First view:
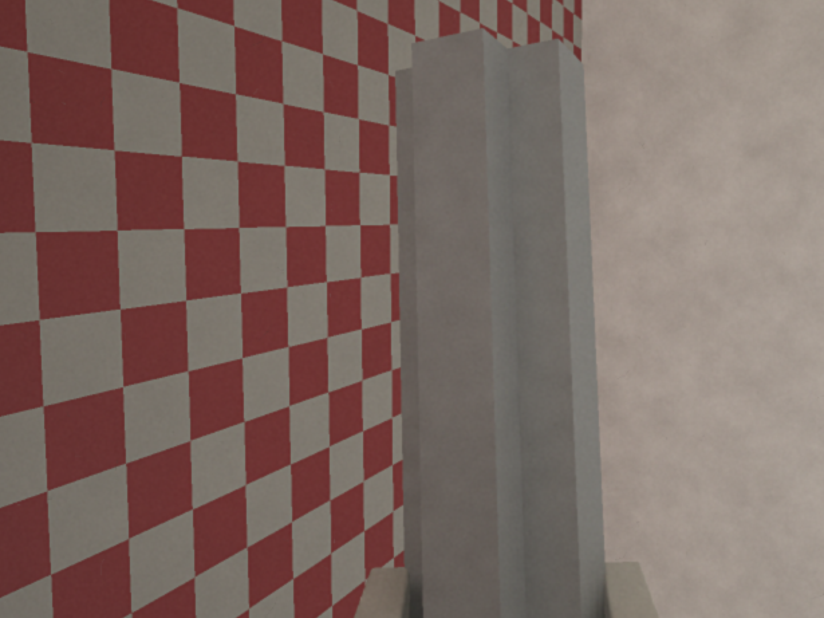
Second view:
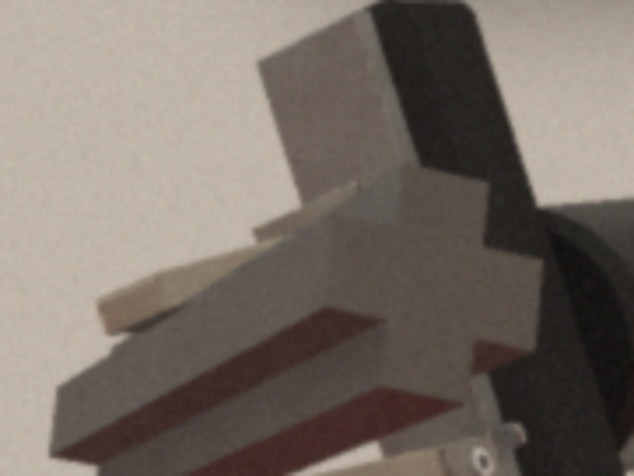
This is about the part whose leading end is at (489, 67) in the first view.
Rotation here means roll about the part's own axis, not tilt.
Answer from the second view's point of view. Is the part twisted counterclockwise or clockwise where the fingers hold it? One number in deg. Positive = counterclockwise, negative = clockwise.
-25
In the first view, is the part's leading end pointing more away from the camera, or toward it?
Away
